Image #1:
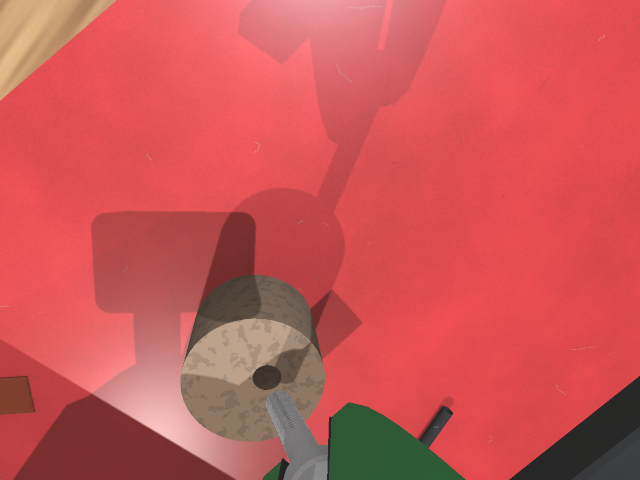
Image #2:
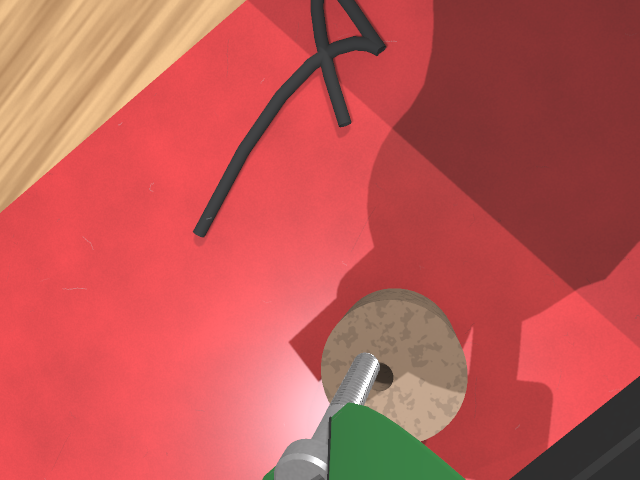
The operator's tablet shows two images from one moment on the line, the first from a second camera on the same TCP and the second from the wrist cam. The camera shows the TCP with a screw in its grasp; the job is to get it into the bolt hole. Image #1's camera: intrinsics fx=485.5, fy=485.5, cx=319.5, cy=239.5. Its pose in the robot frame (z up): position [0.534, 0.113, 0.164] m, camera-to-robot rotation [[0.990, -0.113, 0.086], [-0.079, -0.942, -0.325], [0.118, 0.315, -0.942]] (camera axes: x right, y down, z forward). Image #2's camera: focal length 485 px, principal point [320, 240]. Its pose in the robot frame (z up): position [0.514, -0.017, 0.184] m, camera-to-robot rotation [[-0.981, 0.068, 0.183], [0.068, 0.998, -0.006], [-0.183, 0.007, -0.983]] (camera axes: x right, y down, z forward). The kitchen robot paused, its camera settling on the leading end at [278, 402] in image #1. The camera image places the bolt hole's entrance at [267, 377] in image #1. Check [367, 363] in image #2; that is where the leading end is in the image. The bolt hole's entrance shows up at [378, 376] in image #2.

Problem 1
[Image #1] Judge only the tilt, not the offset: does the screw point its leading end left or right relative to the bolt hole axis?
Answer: Left

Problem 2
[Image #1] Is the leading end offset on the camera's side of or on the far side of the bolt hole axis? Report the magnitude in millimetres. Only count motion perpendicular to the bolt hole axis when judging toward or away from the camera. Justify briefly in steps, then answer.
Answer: Image #1: leading end at [278, 402], bolt hole at [267, 377]
Image #2: leading end at [367, 363], bolt hole at [378, 376]
Let g be the gap along the axis, d the offset away from image #1's camera, and s the offset to the right in image #1
s ≈ 3.1 mm
In image #1 it looks 7.5 mm out along the axis: 0.56 g + 0.83 d - 0.01 s = 7.5
In image #2 it looks -2.7 mm out along the axis: 0.28 g - 0.94 d + 0.2 s = -2.7
Solving: g = 5.7 mm, d = 5.2 mm
=> Far side, 5.2 mm

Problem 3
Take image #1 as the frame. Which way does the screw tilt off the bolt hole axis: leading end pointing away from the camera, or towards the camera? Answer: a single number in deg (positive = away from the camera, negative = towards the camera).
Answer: 15

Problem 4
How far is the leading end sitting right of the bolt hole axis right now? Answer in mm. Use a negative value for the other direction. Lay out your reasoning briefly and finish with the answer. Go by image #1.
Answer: Leading end at [278, 402], bolt hole at [267, 377]
Gap along the axis ≈ 5.7 mm
Pushed straight in, it lands at [277, 391]
Its miss has a component of 10.1 px right
Scale that way ≈ 3.22 px/mm
Offset = 10.1 / 3.22 = 3.1 mm
=> 3.1

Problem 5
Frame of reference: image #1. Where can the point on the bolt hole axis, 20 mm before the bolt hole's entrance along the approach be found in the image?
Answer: [268, 420]

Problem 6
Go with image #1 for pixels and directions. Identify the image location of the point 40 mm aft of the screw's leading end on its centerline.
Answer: [311, 467]

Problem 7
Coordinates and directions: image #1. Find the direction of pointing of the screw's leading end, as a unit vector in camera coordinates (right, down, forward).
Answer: [-0.27, -0.04, 0.96]

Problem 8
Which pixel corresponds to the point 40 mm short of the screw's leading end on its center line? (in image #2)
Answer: [323, 453]

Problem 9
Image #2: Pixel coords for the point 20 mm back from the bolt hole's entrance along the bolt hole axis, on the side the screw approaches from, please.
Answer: [374, 398]

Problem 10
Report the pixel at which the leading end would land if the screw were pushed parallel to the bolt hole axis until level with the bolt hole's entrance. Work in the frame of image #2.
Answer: [368, 359]
